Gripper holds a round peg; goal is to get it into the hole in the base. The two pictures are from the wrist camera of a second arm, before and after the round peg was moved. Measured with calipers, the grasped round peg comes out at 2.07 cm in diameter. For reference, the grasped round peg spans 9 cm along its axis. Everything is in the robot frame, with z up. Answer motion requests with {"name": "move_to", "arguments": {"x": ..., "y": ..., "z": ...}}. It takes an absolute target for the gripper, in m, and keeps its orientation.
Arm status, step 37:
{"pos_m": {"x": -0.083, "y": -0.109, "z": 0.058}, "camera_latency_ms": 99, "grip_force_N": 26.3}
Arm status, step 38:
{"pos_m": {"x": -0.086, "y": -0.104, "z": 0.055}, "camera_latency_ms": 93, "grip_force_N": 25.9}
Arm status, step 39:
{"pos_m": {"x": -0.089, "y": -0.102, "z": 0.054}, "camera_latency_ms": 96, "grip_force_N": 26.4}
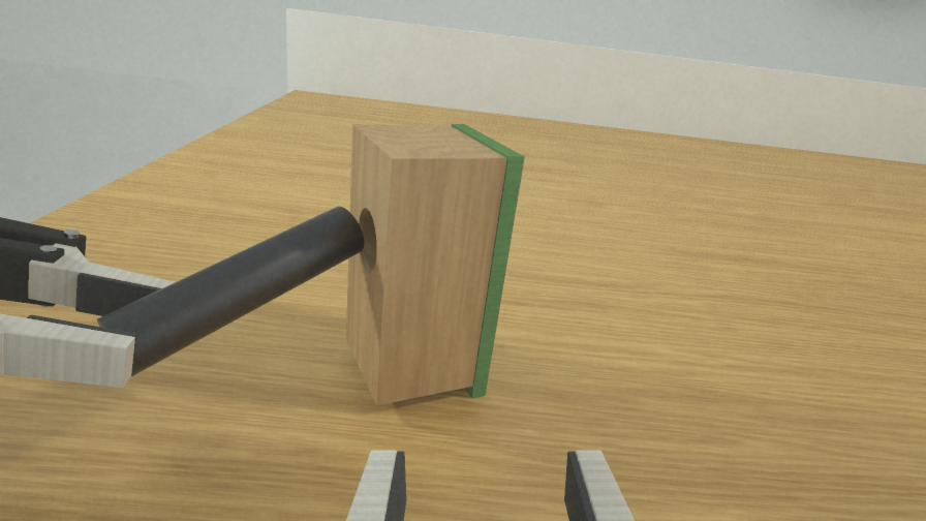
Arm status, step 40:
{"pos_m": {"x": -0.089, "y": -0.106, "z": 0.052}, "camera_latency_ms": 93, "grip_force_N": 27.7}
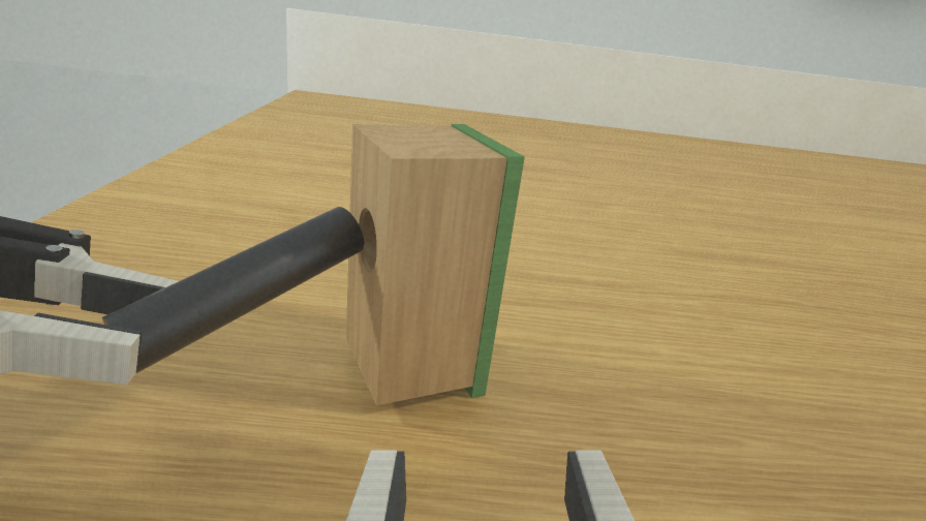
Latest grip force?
27.7 N
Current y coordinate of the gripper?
-0.106 m
